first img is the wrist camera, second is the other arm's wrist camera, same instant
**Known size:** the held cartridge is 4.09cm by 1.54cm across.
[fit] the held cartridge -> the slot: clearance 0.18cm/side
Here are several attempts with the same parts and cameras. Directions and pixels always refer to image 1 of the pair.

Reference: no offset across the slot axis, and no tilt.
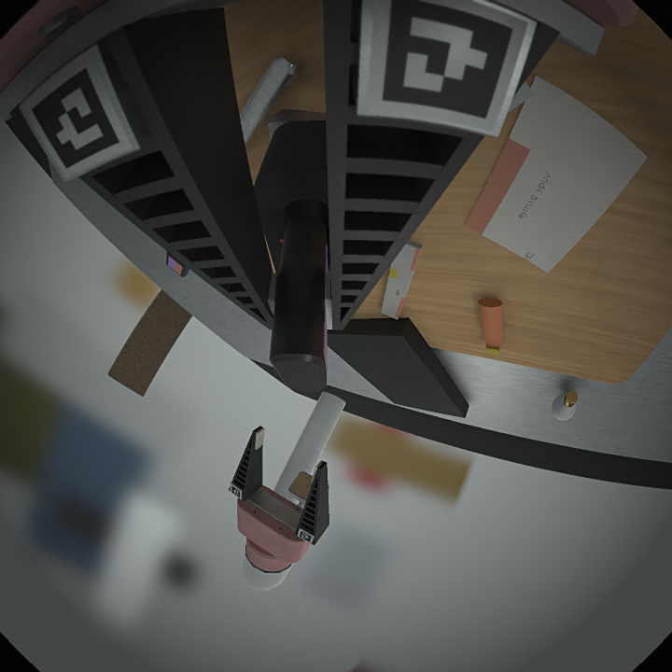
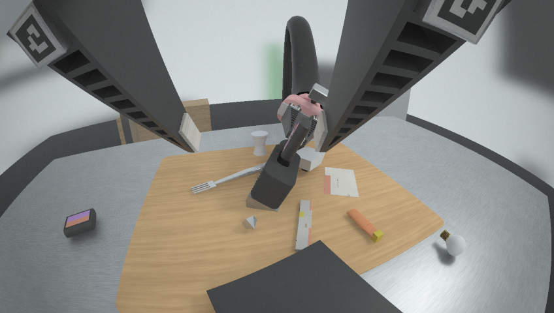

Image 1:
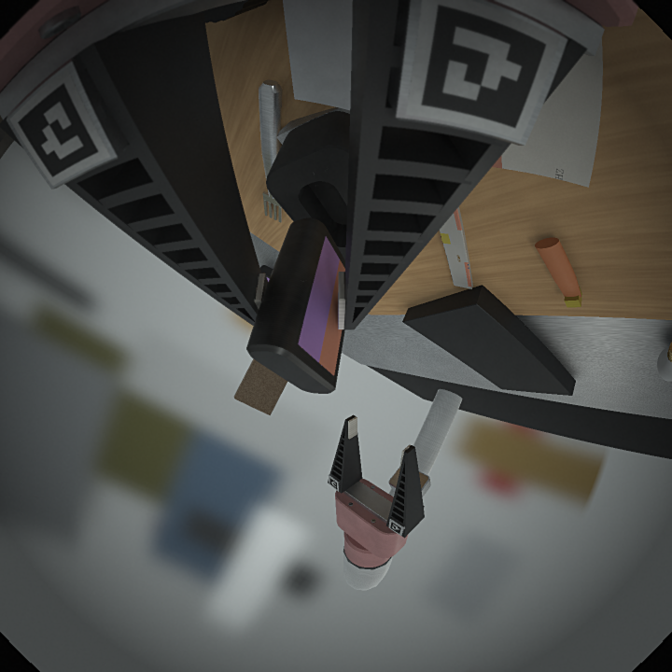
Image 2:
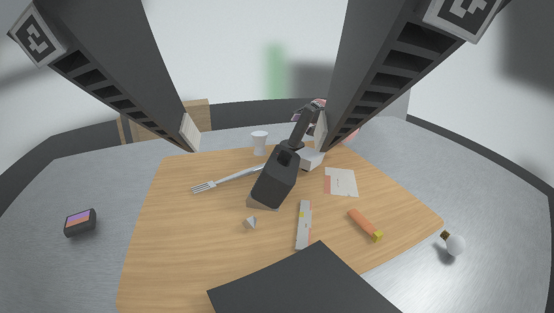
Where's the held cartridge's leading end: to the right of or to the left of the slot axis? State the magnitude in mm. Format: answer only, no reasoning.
1.9 mm left
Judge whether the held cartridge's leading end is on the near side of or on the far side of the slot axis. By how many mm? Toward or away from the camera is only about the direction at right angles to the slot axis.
2.2 mm to the near side
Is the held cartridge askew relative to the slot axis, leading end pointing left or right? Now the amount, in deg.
5.4 degrees right
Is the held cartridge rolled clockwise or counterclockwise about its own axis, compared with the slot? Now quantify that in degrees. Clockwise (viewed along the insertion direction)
2.6 degrees clockwise
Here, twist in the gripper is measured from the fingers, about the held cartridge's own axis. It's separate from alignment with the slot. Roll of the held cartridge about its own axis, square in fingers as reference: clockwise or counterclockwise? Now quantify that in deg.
23.5 degrees counterclockwise
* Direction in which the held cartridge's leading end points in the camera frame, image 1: [0.16, -0.88, 0.44]

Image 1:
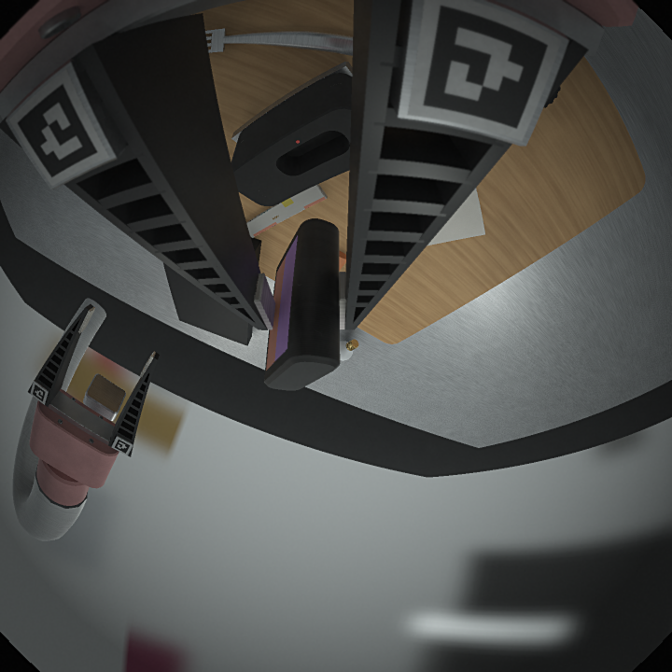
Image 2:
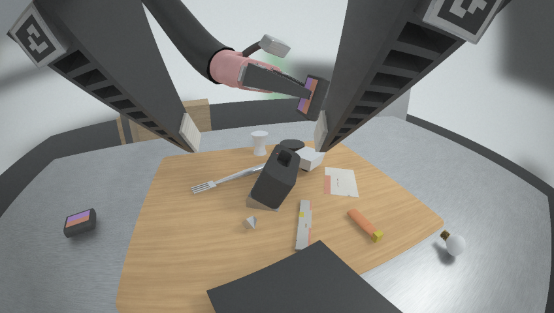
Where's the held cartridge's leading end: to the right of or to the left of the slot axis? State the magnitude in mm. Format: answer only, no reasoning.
1.9 mm left
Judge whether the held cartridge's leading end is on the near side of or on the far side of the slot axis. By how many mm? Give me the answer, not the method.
4.2 mm to the near side
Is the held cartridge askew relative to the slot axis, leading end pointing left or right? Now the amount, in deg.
2.8 degrees right
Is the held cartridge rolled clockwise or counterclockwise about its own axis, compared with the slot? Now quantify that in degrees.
30.5 degrees counterclockwise
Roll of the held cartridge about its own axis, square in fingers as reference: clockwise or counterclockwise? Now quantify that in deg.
27.3 degrees clockwise
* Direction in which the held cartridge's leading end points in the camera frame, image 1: [0.00, -0.92, 0.40]
